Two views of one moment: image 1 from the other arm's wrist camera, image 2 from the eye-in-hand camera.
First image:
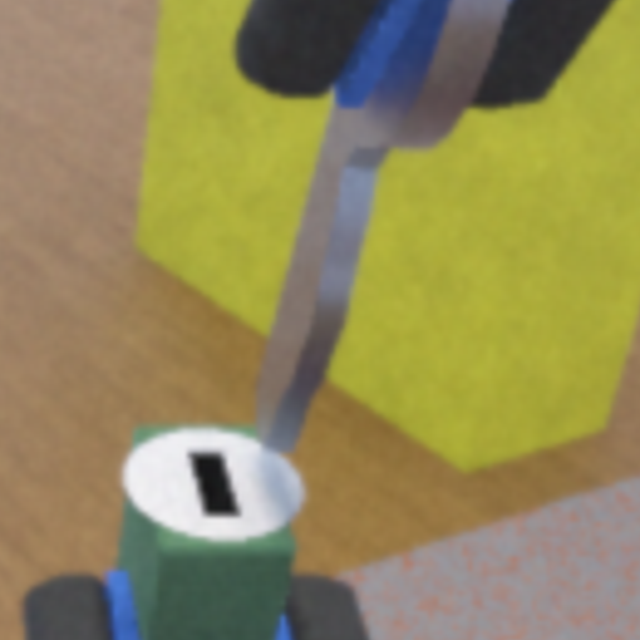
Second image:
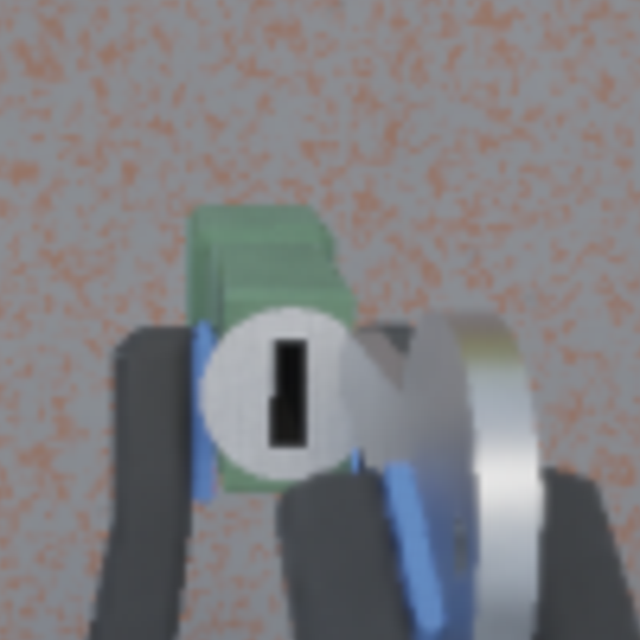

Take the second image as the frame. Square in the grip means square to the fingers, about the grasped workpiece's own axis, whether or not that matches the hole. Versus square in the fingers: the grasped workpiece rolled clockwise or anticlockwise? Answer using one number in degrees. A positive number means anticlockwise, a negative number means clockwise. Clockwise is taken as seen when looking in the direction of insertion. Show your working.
Across its tip, its midline runs from [338, 374] to [369, 373]
Square in the fingers, that would run from [338, 374] to [369, 373]
So it's rolled about 0°
Final answer: 0
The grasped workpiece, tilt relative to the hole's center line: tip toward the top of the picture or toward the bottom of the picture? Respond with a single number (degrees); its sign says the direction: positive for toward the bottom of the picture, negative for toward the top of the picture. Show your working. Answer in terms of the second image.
Tip at [354, 373]
50 mm back along its center line: [487, 546]
If it were straight, that would be at [441, 528]
The difference has a component of 17.8 px toward the bottom of the picture
At about 15.45 px/mm, that's 17.8 / 15.45 = 1.2 mm
Its tail end leans asin(1.2 / 50) = 1° that way, so its tip points toward the top of the picture
Final answer: -1
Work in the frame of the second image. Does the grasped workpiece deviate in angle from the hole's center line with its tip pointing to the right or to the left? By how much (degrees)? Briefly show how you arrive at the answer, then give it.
Tip at [354, 373]
50 mm back along its center line: [487, 546]
If it were straight, that would be at [441, 528]
The difference has a component of 47.0 px to the right
At about 16.02 px/mm, that's 47.0 / 16.02 = 2.9 mm
Its tail end leans asin(2.9 / 50) = 3° that way, so its tip points to the left
Final answer: left, 3°
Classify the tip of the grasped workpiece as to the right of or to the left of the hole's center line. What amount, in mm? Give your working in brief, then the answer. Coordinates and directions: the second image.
Tip at [354, 373], hole at [288, 395]
Gap along the axis ≈ 2.6 mm
Pushed straight in, it lands at [350, 368]
Its miss has a component of 61.1 px to the right
Scale that way ≈ 11.8 px/mm
Offset = 61.1 / 11.8 = 5.2 mm
Final answer: right, 5.2 mm
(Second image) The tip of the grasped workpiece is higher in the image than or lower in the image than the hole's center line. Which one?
higher
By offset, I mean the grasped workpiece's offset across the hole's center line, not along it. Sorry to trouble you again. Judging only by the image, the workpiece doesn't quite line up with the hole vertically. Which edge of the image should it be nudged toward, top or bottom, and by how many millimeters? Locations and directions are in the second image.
Bottom, 2.3 mm
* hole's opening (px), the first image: [213, 483]
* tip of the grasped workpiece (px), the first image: [274, 442]
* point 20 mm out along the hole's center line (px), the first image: [250, 274]
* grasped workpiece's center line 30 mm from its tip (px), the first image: [369, 111]
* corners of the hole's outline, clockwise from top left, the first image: [186, 449], [222, 449], [241, 518], [203, 518]
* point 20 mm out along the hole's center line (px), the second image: [310, 447]
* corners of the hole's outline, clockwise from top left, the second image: [271, 340], [308, 340], [306, 449], [269, 449]
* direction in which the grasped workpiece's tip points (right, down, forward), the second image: [-0.04, -0.30, 0.95]
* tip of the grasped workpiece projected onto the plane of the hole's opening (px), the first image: [269, 466]
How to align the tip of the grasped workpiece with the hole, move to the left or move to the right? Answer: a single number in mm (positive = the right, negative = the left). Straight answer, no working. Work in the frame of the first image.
-4.3
